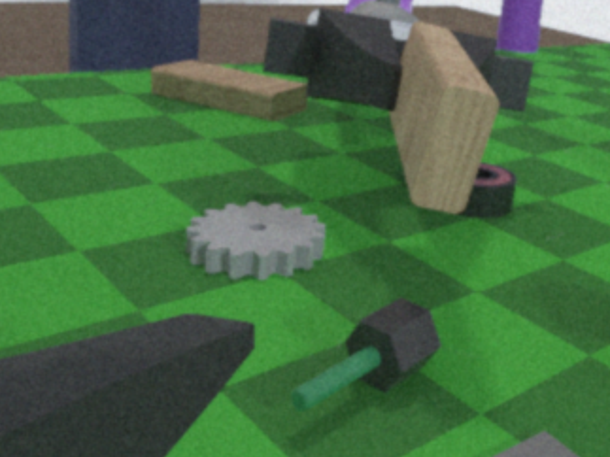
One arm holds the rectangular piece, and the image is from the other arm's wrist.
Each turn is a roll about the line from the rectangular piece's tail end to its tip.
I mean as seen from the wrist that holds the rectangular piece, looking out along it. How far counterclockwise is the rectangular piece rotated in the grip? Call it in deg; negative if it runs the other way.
6
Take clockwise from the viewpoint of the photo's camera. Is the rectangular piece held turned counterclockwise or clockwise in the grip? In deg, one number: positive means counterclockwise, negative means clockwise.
-6
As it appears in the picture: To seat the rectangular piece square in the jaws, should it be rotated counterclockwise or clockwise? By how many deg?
6° counterclockwise
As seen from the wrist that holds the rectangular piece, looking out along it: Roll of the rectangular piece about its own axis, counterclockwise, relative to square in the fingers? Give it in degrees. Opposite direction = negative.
6
